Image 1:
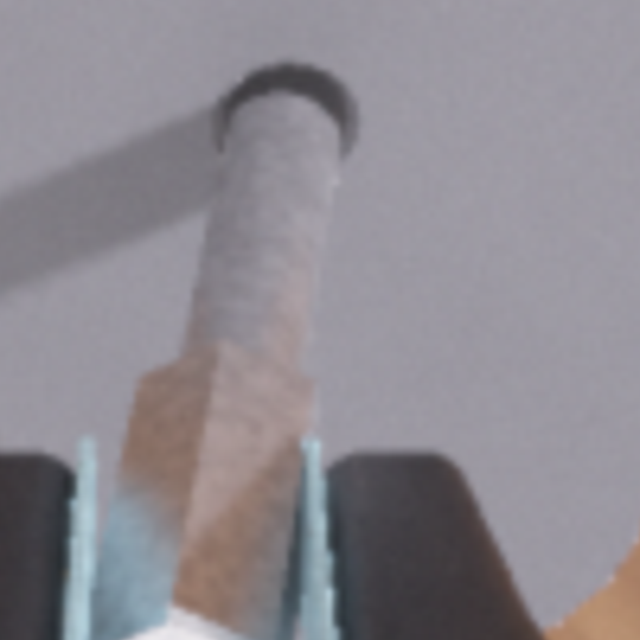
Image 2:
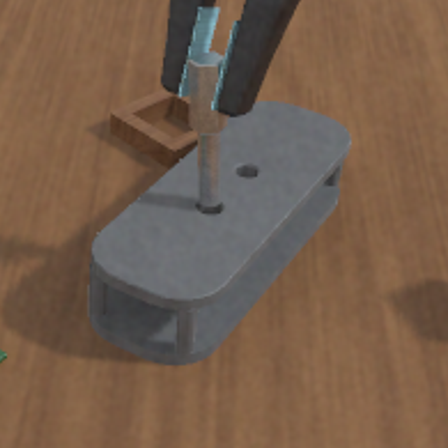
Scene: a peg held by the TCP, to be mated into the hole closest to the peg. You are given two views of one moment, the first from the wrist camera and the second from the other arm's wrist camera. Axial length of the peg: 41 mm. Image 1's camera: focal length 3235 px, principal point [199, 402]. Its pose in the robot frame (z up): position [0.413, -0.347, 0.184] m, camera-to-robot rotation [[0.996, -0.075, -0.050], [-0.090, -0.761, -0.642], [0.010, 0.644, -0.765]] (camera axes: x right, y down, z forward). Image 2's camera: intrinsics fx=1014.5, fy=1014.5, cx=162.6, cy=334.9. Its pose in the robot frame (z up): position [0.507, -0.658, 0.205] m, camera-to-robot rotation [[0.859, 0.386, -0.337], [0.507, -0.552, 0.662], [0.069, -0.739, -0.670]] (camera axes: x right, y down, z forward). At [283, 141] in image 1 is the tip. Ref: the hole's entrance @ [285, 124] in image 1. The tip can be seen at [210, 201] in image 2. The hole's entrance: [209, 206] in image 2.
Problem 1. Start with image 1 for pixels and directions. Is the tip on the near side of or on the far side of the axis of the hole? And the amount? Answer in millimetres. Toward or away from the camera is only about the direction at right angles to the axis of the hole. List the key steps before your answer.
Image 1: tip at [283, 141], hole at [285, 124]
Image 2: tip at [210, 201], hole at [209, 206]
Let g be the gap along the axis, d the offset away from image 1's camera, and s the offset to the right in image 1
s ≈ -0.1 mm
In image 1 it looks 0.9 mm out along the axis: 0.58 g + 0.82 d = 0.9
In image 2 it looks 1.3 mm out along the axis: 0.82 g - 0.51 d - 0.25 s = 1.3
Solving: g = 1.6 mm, d = 0.0 mm
Answer: 0.0 mm

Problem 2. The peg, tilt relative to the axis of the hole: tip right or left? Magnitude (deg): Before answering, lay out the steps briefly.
Tip at [283, 141]
30 mm back along its center line: [211, 521]
If it were straight, that would be at [303, 524]
The difference has a component of 90.8 px left
At about 21.96 px/mm, that's 90.8 / 21.96 = 4.1 mm
Its rear end leans asin(4.1 / 30) = 8° that way, so its tip points right
Answer: 8° right
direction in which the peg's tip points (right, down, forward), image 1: [0.13, -0.64, 0.76]
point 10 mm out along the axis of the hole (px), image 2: [213, 175]
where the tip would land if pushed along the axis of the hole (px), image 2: [209, 206]
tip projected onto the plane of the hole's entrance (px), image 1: [282, 123]
